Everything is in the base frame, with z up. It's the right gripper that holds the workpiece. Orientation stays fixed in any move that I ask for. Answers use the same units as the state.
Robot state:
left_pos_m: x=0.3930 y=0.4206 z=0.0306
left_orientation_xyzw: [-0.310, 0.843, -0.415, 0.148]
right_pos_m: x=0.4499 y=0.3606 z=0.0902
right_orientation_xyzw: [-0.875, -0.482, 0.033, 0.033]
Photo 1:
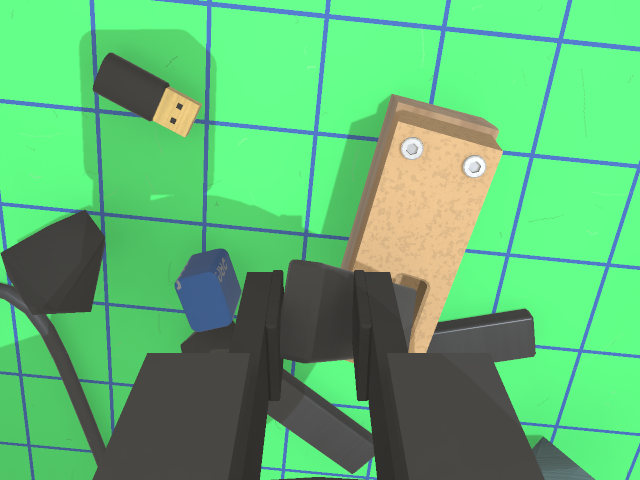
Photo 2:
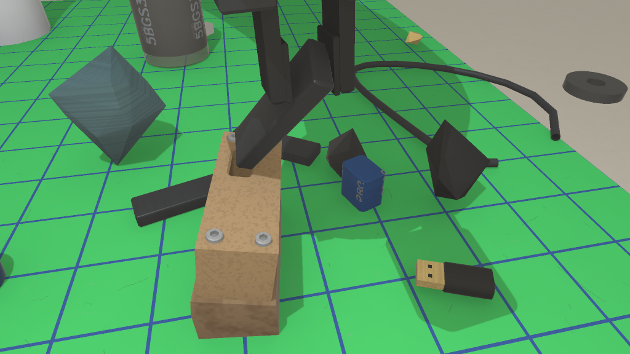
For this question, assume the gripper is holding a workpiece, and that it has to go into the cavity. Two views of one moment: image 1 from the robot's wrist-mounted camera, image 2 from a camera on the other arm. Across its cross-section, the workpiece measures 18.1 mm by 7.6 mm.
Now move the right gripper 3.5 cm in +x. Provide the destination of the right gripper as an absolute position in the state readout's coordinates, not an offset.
x=0.4849 y=0.3606 z=0.0902
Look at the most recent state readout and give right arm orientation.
[-0.875, -0.482, 0.033, 0.033]
